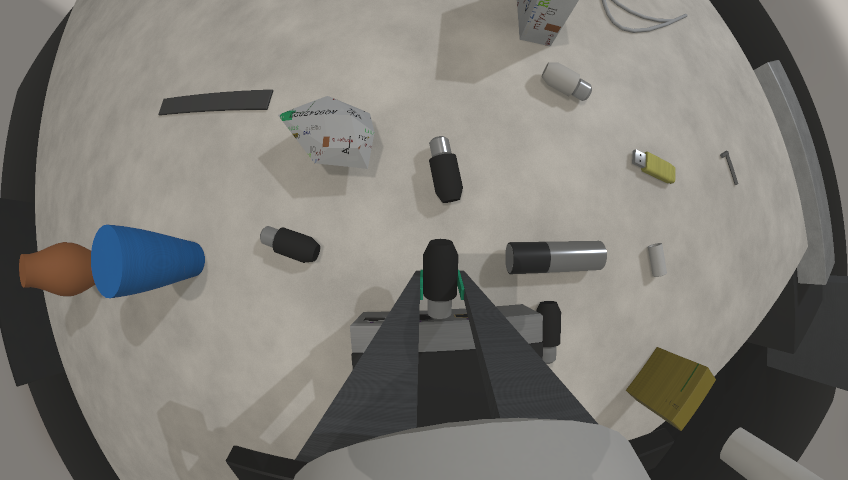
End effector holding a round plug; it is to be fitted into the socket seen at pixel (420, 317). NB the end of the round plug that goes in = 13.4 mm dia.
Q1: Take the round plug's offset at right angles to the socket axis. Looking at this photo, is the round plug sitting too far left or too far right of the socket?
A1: It's sitting too far right.
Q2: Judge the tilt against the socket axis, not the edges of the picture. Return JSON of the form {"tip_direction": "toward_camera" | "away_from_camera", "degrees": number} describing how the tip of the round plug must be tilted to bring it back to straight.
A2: {"tip_direction": "toward_camera", "degrees": 18.6}
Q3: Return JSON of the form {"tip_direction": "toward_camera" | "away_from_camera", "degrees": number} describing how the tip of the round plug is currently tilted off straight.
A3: {"tip_direction": "away_from_camera", "degrees": 18.6}
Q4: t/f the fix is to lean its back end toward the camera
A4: false
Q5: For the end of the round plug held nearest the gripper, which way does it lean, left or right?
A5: right
